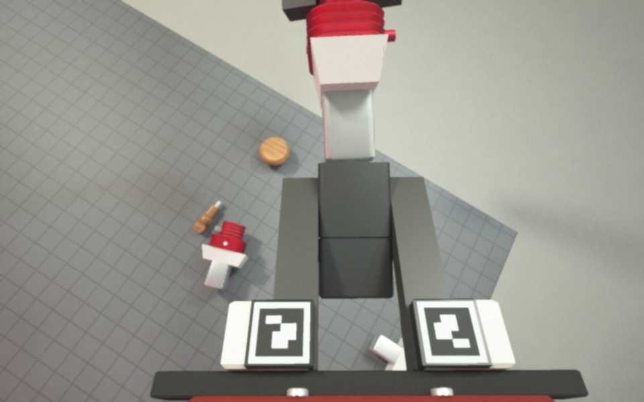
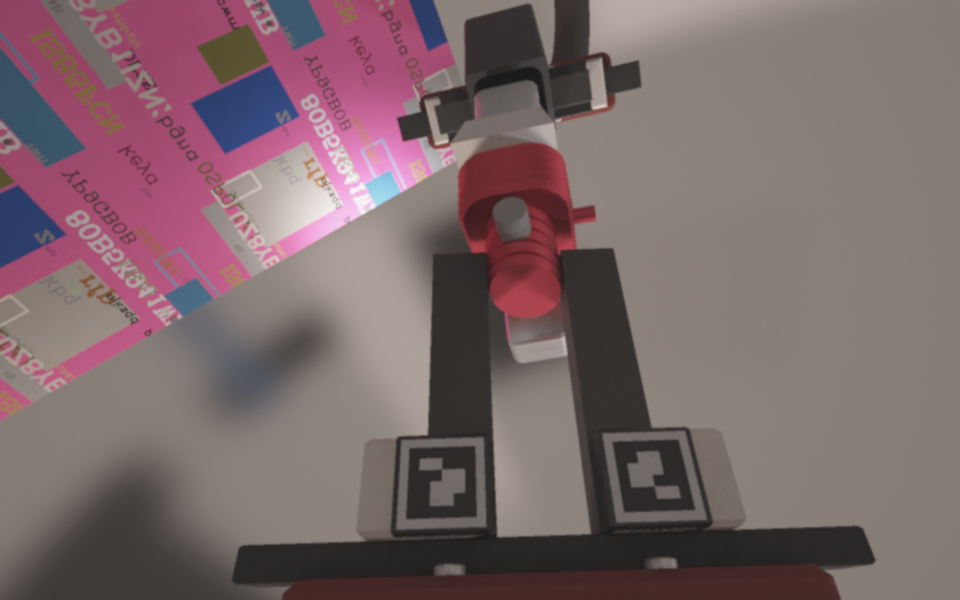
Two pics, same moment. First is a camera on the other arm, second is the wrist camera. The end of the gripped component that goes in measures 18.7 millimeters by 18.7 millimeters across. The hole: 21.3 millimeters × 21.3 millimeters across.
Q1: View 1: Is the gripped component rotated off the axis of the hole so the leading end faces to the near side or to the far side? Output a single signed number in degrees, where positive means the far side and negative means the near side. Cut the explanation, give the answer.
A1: 10
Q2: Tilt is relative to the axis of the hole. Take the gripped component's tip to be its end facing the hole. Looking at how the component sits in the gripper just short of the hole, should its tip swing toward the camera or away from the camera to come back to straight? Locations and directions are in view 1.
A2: Its tip should swing 10° toward the camera.
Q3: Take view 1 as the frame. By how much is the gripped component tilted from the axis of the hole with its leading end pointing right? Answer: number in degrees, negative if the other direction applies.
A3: 1
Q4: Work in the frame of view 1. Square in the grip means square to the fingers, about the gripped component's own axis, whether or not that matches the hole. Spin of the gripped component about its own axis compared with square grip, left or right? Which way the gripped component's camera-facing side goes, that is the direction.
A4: Right
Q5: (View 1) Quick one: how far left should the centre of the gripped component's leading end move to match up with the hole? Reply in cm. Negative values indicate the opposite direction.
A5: -0.1
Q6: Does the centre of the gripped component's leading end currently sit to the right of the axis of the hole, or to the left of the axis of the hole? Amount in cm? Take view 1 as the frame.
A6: 0.1 cm left
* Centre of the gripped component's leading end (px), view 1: (348, 161)
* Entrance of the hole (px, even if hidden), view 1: (351, 169)
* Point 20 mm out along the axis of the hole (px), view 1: (350, 119)
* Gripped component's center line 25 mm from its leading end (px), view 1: (345, 95)
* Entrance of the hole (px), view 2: (512, 105)
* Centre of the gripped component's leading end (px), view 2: (509, 110)
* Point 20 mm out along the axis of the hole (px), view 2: (516, 139)
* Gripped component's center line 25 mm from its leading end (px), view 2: (514, 167)
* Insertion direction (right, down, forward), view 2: [-0.02, -0.74, 0.67]
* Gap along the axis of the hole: 0.3 cm
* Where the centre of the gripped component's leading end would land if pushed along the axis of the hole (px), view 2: (508, 105)
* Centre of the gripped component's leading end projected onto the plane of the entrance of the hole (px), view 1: (348, 170)
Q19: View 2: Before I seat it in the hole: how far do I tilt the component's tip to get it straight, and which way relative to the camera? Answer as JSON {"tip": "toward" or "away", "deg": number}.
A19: {"tip": "away", "deg": 10}
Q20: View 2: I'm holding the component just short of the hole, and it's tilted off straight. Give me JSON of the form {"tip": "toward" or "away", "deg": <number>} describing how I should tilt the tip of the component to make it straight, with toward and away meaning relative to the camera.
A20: {"tip": "away", "deg": 10}
